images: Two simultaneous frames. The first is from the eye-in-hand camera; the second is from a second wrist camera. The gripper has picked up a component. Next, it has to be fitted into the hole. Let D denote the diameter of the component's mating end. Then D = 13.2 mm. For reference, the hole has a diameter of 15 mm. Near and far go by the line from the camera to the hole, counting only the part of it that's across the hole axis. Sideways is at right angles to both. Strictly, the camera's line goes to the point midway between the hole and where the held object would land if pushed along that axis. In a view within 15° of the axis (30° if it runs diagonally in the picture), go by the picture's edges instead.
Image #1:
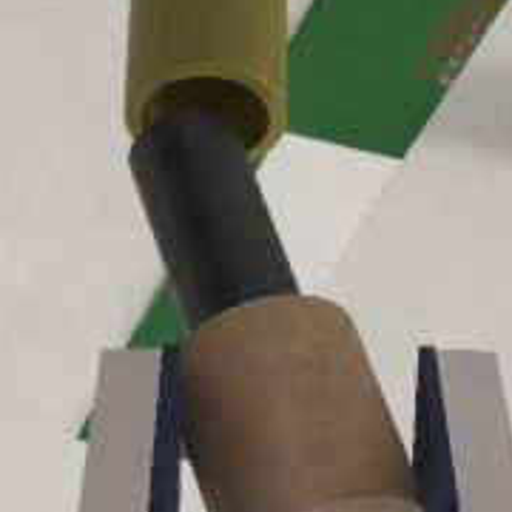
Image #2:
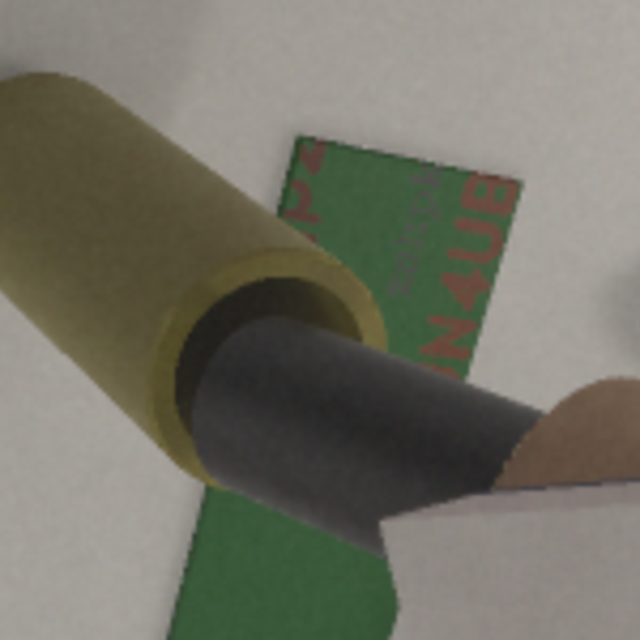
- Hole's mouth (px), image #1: [205, 119]
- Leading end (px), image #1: [181, 143]
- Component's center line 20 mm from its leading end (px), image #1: [230, 276]
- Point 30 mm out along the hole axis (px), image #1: [199, 331]
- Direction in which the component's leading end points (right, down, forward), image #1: [-0.30, -0.79, 0.54]
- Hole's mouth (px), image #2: [271, 374]
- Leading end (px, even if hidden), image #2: [257, 401]
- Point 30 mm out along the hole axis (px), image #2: [470, 542]
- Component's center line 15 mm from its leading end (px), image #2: [405, 462]
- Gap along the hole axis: 3.4 mm
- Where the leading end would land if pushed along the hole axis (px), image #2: [237, 384]
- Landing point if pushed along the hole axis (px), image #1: [182, 120]

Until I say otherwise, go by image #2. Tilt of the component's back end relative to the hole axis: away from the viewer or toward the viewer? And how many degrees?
11 degrees away

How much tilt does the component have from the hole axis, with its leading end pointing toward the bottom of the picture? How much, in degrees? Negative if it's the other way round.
13

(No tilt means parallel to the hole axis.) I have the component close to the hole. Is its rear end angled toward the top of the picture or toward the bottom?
Top

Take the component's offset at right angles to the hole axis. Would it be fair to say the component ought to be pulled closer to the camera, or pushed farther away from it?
pushed

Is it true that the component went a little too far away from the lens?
No

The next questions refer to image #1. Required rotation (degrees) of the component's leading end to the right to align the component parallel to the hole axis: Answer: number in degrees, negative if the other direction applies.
17

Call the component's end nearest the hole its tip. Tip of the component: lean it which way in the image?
Right
